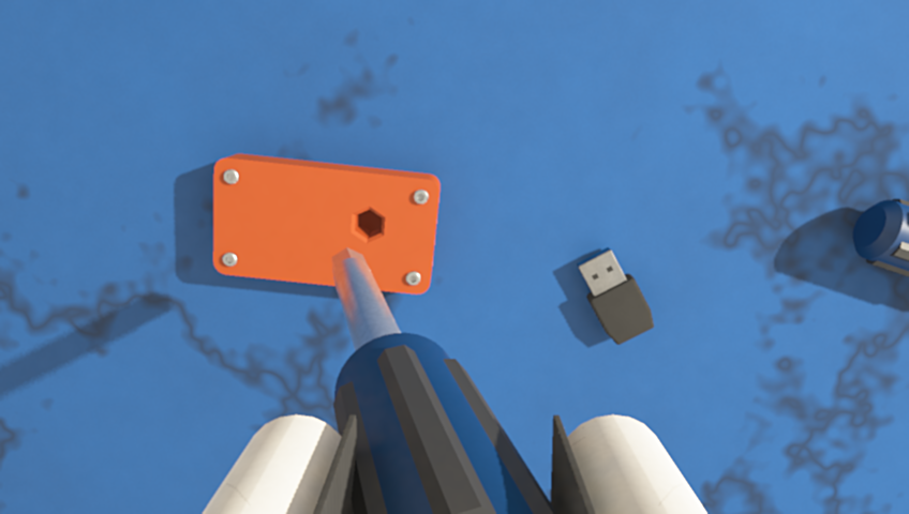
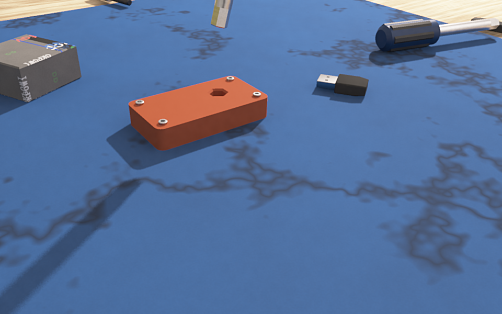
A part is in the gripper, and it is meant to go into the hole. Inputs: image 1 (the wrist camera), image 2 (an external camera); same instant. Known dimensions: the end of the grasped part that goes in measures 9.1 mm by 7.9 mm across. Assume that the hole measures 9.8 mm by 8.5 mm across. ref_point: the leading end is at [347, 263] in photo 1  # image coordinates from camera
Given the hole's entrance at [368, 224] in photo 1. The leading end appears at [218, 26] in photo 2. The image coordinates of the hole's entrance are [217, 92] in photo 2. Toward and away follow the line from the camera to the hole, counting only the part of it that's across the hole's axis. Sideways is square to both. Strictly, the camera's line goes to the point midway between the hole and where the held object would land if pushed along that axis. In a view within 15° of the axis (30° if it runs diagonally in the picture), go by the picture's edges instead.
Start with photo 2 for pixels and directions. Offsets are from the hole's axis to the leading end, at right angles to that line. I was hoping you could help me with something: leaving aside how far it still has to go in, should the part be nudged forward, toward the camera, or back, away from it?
back

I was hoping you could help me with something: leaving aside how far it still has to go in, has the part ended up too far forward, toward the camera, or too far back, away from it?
forward

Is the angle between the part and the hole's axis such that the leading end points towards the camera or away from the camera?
towards

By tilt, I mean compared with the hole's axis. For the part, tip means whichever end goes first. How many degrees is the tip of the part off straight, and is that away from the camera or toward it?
9.0°, toward the camera

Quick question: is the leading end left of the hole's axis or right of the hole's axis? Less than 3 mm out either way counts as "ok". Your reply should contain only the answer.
ok

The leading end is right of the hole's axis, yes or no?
yes

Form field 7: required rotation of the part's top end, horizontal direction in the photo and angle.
Left, 13.3°

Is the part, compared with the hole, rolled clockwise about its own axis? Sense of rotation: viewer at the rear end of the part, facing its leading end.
no

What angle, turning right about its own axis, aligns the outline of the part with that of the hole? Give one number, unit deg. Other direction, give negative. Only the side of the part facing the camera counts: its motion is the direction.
-6.1

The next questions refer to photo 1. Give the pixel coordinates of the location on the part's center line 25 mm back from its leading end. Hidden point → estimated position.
[360, 296]

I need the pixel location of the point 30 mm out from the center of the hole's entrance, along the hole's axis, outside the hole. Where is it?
[352, 249]

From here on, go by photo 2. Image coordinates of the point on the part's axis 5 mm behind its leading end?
[220, 16]

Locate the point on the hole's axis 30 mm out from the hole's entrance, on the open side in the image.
[217, 41]

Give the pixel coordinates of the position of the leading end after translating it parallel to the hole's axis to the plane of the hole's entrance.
[219, 93]

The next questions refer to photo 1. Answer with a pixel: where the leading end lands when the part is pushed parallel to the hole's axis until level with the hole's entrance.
[367, 230]

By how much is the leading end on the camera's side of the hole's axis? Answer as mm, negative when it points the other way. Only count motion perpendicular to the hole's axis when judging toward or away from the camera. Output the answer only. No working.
-2

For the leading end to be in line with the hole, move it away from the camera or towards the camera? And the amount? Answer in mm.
2 mm towards
